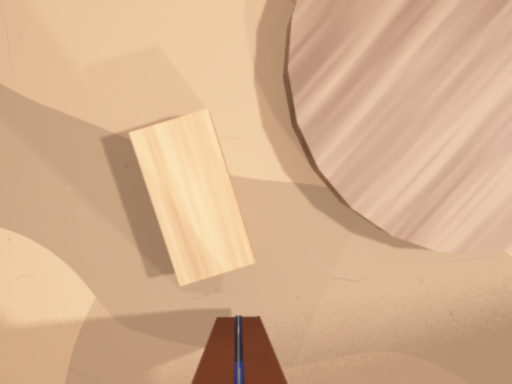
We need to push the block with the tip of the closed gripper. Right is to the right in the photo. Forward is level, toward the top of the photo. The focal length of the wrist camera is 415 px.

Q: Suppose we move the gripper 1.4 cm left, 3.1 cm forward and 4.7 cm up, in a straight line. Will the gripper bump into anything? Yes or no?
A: No
